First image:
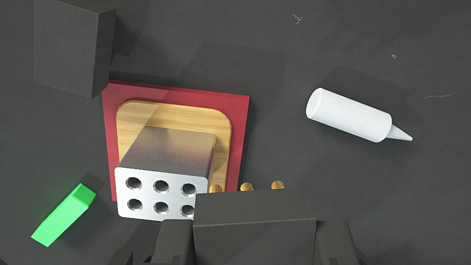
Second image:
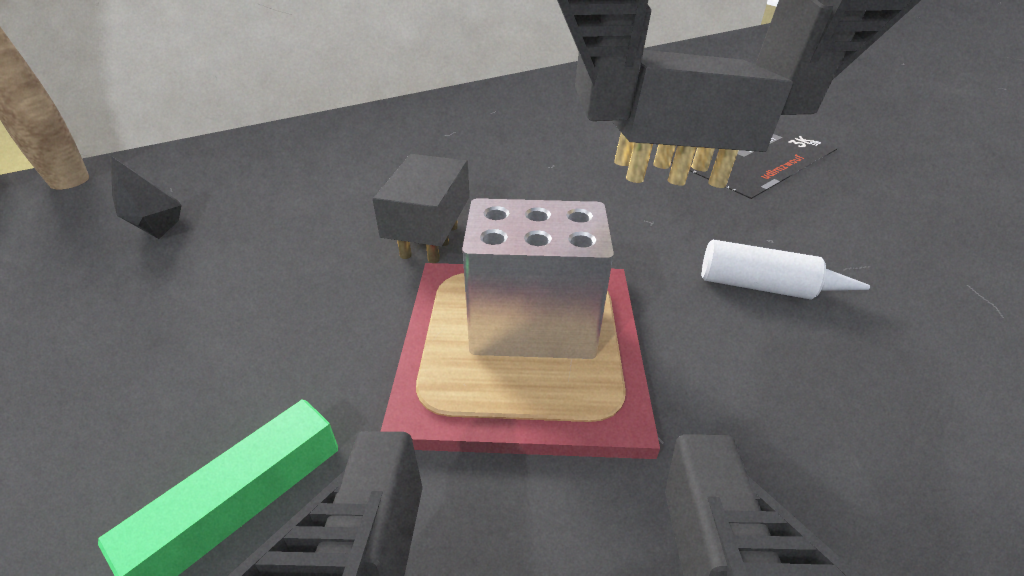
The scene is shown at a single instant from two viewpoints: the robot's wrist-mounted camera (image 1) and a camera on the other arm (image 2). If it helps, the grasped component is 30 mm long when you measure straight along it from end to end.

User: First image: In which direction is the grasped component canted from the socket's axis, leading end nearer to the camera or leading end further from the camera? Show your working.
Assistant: Leading end at [246, 200]
20 mm back along its center line: [252, 234]
If it were straight, that would be at [246, 239]
The difference has a component of 5.5 px nearer to the camera
At about 2.18 px/mm, that's 5.5 / 2.18 = 2.5 mm
Its back end leans asin(2.5 / 20) = 7° that way, so its leading end points further from the camera
=> further

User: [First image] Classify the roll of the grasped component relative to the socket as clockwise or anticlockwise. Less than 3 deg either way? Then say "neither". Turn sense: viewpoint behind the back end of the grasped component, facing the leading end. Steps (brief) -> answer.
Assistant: Across its leading end, its midline runs from [212, 202] to [281, 198]
Matched to the socket, that would run from [212, 198] to [280, 202]
So it's rolled about 8° anticlockwise
=> anticlockwise

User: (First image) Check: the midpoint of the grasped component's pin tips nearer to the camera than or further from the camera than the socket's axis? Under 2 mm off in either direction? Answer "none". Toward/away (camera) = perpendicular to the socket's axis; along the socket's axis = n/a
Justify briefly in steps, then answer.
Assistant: The first image: leading end at [246, 200], socket at [161, 197]
The second image: leading end at [668, 173], socket at [537, 225]
Let g be the gap along the axis, d the offset away from the first image's camera, and s the offset to the right in the first image
s ≈ 35.2 mm
In the first image it looks -9.6 mm out along the axis: 0.67 g + 0.73 d - 0.13 s = -9.6
In the second image it looks 16.3 mm out along the axis: 0.83 g - 0.55 d - 0.04 s = 16.3
Solving: g = 10.4 mm, d = -16.5 mm
=> nearer
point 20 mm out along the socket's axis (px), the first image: [148, 231]
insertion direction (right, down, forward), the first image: [0.05, -0.47, 0.88]
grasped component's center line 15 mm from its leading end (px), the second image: [683, 120]
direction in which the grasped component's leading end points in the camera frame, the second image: [-0.11, 0.83, 0.55]
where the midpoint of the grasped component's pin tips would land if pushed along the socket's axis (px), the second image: [661, 205]
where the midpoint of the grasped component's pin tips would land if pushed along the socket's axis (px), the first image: [247, 184]

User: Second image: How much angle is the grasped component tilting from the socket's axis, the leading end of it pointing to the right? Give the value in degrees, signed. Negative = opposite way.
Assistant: -4

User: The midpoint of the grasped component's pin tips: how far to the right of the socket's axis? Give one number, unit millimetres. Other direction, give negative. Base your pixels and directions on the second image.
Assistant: +34.2
